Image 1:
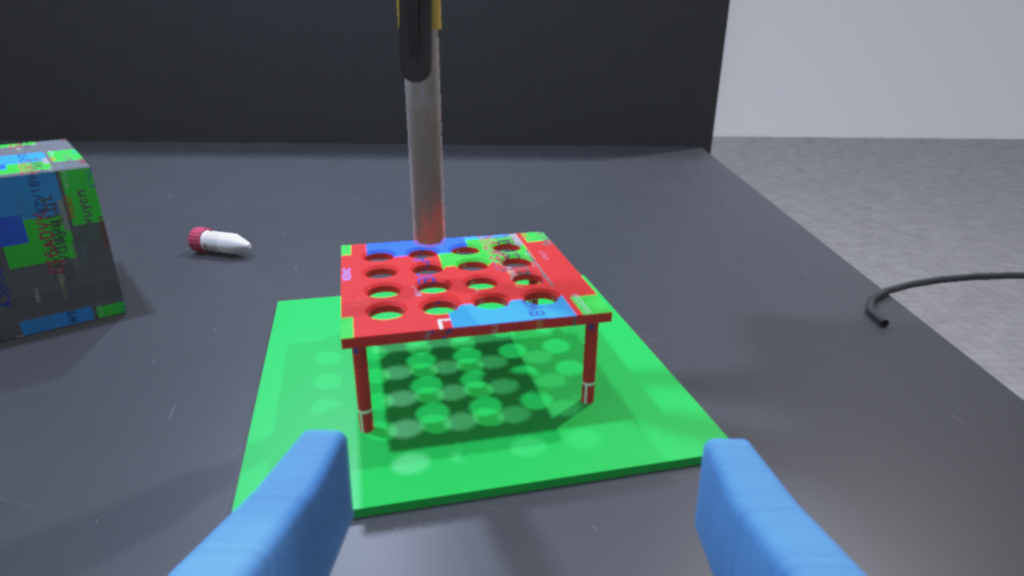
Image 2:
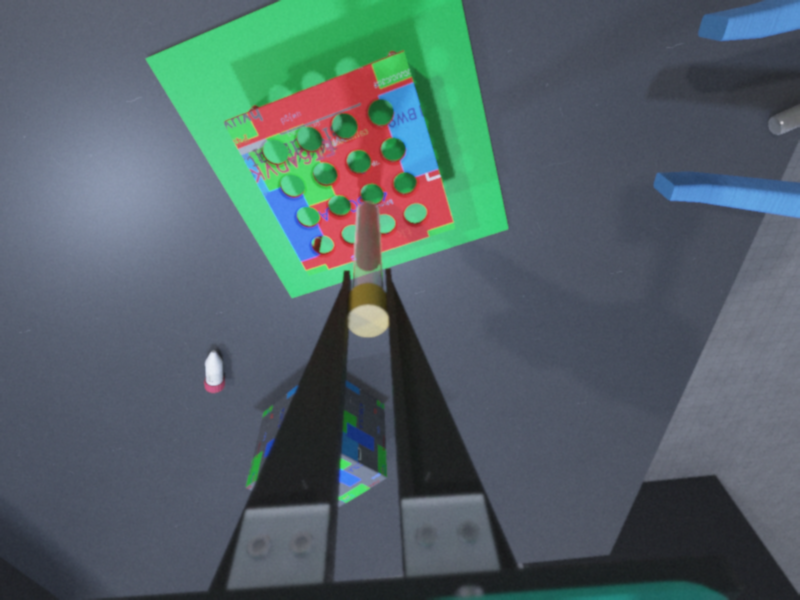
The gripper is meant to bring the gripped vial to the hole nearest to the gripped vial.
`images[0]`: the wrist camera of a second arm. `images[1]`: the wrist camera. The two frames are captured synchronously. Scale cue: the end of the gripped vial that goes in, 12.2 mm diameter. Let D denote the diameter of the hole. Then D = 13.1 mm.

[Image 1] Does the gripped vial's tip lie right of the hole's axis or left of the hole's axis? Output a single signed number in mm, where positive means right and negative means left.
-1

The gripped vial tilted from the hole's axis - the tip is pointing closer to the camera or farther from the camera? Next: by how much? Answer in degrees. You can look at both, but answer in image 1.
0 deg

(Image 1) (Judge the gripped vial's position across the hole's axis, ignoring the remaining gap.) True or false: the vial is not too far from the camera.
False

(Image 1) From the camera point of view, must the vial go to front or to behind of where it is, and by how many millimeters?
To front, 3 mm
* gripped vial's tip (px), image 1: [429, 242]
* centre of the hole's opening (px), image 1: [433, 285]
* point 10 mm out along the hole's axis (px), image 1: [432, 261]
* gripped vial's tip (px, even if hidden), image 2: [367, 210]
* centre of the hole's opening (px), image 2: [372, 195]
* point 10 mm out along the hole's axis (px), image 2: [372, 203]
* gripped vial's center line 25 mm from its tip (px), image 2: [367, 233]
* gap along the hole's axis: 17 mm
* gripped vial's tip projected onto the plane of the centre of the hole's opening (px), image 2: [367, 197]
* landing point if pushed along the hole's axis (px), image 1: [431, 282]
